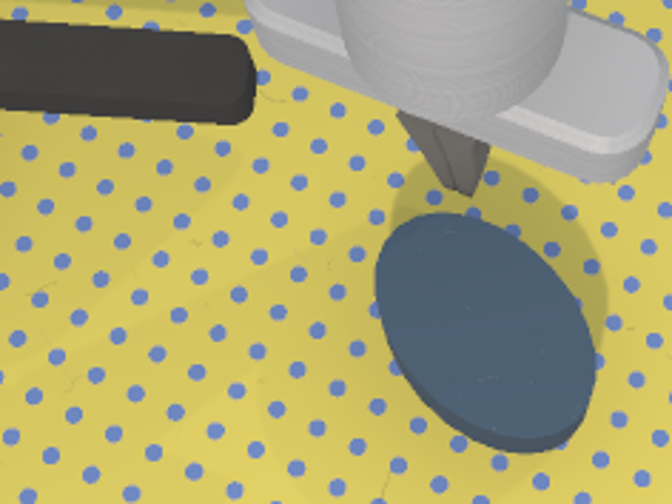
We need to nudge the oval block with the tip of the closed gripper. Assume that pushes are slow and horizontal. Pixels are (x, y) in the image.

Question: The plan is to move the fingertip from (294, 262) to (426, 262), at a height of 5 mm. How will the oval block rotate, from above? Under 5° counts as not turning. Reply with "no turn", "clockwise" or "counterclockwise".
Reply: clockwise

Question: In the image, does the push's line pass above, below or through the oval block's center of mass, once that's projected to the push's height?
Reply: Above it

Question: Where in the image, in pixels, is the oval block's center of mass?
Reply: (484, 334)

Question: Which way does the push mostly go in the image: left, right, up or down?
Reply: right
